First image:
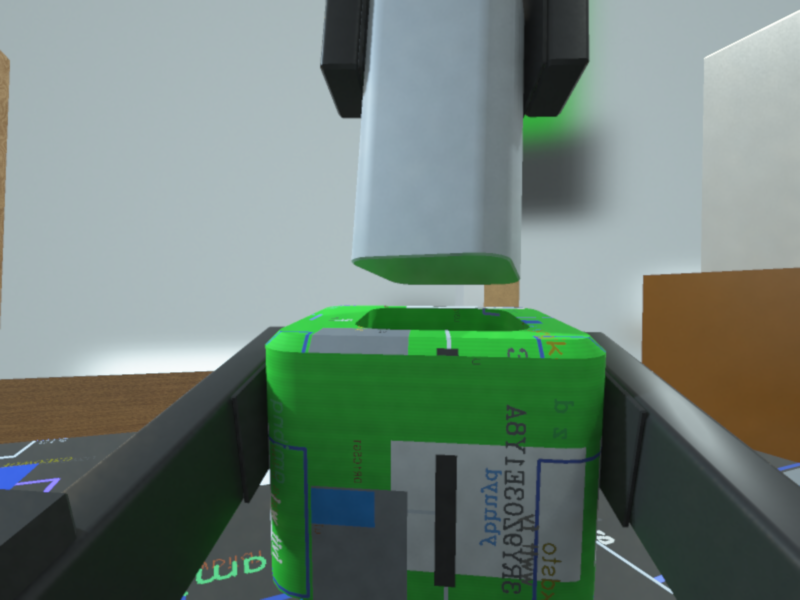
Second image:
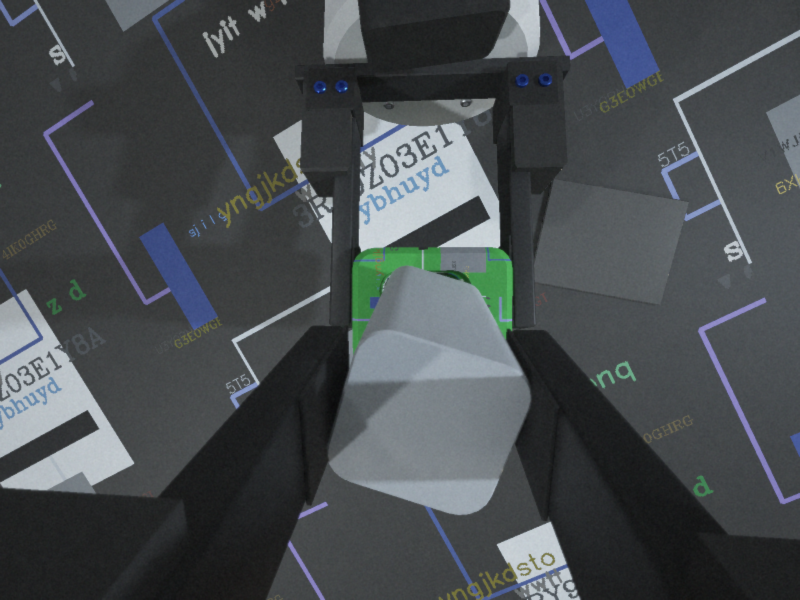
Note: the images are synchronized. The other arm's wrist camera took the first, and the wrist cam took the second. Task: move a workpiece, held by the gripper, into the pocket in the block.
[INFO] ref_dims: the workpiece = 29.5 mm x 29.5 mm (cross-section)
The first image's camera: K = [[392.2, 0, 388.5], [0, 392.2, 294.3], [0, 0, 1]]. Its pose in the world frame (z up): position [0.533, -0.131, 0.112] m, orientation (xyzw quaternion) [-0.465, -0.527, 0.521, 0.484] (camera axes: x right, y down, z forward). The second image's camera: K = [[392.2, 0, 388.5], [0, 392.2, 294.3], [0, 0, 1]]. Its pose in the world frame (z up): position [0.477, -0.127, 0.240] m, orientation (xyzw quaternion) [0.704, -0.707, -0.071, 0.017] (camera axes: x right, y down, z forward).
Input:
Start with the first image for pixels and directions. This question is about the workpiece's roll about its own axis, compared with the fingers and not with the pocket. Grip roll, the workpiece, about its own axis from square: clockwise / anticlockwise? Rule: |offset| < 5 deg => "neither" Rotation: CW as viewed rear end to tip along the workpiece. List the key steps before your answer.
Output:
Across its tip, its midline runs from [373, 274] to [516, 272]
Square in the fingers, that would run from [367, 270] to [515, 276]
So it's rolled about 17° clockwise
=> Clockwise

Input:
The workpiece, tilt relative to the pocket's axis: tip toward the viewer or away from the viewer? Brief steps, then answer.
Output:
If it were straight, the workpiece would be seen about 88° from end-on
It's seen about 101° from end-on
Its rear end leans 101 - 88 = 13° away from the viewer, so its tip points toward the viewer
=> Toward

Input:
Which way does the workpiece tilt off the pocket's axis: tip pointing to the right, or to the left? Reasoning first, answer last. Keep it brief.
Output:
Tip at [440, 273]
50 mm back along its center line: [449, 47]
If it were straight, that would be at [442, 10]
The difference has a component of 7.4 px to the right
At about 4.96 px/mm, that's 7.4 / 4.96 = 1.5 mm
Its rear end leans asin(1.5 / 50) = 2° that way, so its tip points to the left
=> Left

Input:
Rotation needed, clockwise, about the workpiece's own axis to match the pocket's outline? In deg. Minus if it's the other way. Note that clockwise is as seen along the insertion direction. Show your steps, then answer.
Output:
Across its tip, its midline runs from [373, 274] to [516, 272]
Matched to the pocket, that would run from [367, 270] to [515, 276]
So it's rolled about 17° clockwise
=> -17
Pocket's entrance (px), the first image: [439, 316]
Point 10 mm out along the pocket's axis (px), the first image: [439, 267]
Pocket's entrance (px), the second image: [425, 316]
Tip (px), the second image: [426, 318]
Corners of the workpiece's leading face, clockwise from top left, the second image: [394, 260], [487, 288], [455, 373], [368, 346]
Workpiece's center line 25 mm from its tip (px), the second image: [425, 348]
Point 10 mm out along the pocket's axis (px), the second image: [426, 319]
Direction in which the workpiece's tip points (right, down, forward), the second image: [0.09, -0.24, 0.97]
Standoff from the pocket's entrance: 8.9 mm
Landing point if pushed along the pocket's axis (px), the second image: [425, 316]
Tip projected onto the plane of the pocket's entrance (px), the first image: [439, 317]

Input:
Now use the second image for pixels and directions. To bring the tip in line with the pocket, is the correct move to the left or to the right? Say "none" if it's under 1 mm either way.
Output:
none

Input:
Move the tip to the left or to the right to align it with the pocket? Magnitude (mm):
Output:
Right, 0.1 mm
